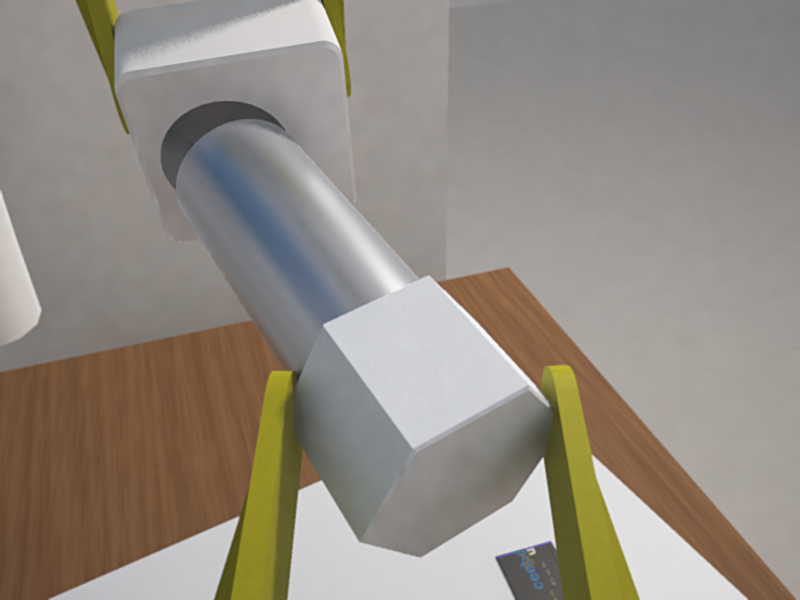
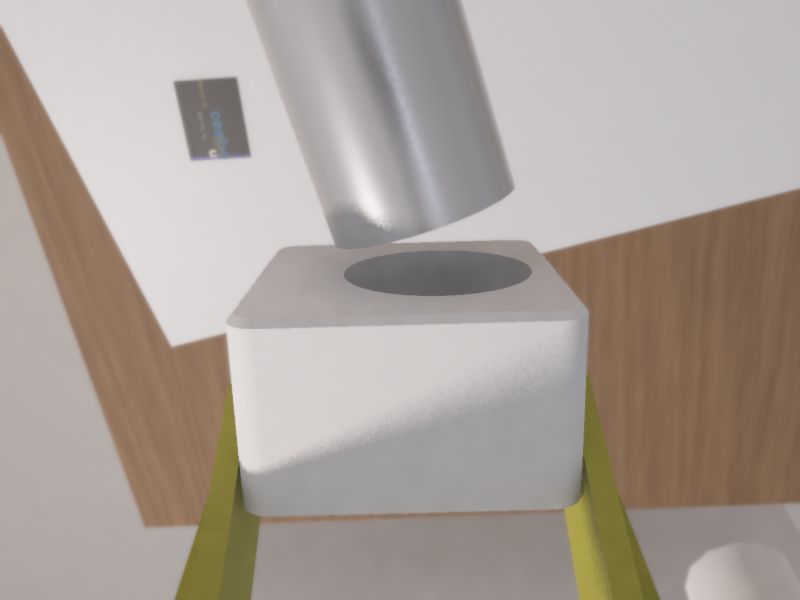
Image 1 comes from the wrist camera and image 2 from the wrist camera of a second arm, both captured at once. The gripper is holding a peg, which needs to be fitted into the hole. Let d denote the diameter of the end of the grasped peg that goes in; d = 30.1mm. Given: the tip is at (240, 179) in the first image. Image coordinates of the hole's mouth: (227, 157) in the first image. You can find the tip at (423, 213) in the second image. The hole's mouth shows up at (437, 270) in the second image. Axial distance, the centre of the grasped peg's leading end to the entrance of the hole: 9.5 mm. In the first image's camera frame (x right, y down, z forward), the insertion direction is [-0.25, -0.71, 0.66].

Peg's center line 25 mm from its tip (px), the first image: (287, 240)
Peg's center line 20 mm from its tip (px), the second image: (383, 90)
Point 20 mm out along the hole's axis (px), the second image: (435, 146)
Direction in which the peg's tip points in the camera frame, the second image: [0.32, 0.91, 0.27]
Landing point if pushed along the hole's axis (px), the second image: (424, 271)
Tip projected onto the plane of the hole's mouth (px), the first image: (236, 154)

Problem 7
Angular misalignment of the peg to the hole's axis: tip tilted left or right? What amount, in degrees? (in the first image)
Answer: 16.8° left

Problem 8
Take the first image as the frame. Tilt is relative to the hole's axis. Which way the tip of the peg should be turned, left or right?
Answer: It should be turned to the right.

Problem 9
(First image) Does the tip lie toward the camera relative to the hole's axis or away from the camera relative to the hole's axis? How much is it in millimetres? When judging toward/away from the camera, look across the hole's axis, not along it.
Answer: 0.5 mm toward

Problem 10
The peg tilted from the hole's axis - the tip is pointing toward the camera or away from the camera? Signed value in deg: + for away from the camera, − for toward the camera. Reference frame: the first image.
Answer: 1.6

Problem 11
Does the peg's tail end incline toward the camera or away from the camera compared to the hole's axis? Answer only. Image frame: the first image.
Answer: Toward
